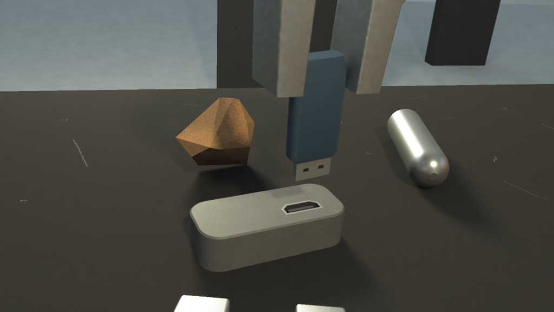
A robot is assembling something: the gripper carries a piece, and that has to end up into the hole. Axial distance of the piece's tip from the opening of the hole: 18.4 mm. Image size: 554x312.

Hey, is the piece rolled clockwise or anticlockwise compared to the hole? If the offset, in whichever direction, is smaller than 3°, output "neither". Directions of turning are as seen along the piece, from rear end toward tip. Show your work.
Across its tip, its midline runs from x=292, y=178 to x=326, y=171
Matched to the hole, that would run from x=292, y=178 to x=326, y=171
So it's rolled about 0°
So: neither
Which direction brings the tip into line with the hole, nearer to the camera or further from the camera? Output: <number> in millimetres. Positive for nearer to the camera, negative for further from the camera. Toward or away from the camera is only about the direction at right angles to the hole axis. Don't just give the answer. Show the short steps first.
Tip at x=309, y=174, hole at x=301, y=206
Gap along the axis ≈ 18.4 mm
Pushed straight in, it lands at x=305, y=216
Its miss has a component of 9.3 px nearer to the camera
Scale that way ≈ 1.35 px/mm
Offset = 9.3 / 1.35 = 6.9 mm
So: -6.9
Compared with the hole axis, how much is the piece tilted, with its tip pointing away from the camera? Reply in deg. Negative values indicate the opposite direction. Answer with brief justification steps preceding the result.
If it were straight, the piece would be seen about 62° from end-on
It's seen about 57° from end-on
Its rear end leans 62 - 57 = 5° nearer to the camera, so its tip points further from the camera
So: 5
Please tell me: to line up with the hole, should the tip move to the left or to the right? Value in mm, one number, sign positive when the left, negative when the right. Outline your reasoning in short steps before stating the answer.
Tip at x=309, y=174, hole at x=301, y=206
Gap along the axis ≈ 18.4 mm
Pushed straight in, it lands at x=305, y=216
Its miss has a component of 5.5 px to the right
Scale that way ≈ 2.54 px/mm
Offset = 5.5 / 2.54 = 2.2 mm
So: 2.2
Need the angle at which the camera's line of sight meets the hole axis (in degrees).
59
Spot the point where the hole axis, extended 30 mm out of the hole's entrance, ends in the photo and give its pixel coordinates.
x=307, y=138
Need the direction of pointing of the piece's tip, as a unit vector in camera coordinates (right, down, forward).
[-0.04, 0.85, 0.52]
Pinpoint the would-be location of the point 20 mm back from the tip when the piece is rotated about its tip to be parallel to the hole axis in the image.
x=314, y=125
